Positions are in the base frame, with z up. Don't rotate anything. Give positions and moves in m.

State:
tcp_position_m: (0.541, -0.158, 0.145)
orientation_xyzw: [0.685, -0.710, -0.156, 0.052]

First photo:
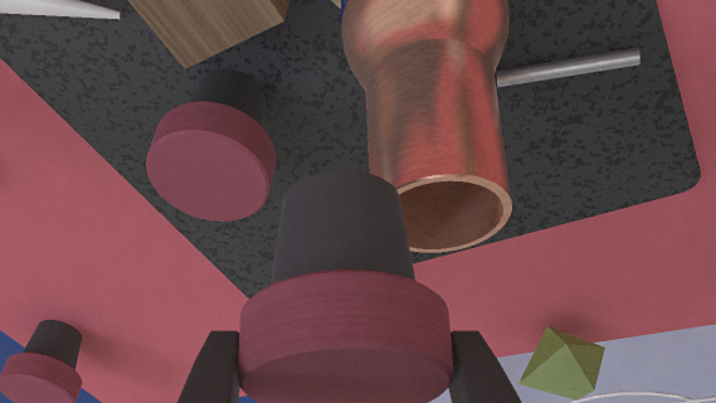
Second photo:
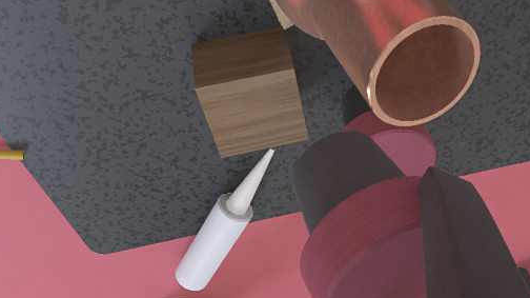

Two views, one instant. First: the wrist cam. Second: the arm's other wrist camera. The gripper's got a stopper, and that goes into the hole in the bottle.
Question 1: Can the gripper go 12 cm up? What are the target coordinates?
(0.541, -0.158, 0.265)
